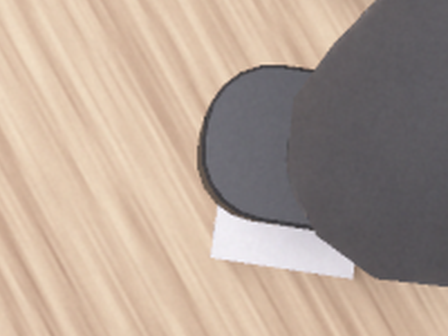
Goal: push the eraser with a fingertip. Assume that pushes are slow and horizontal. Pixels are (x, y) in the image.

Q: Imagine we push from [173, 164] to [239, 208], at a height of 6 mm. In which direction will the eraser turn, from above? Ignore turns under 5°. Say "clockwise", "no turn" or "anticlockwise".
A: no turn
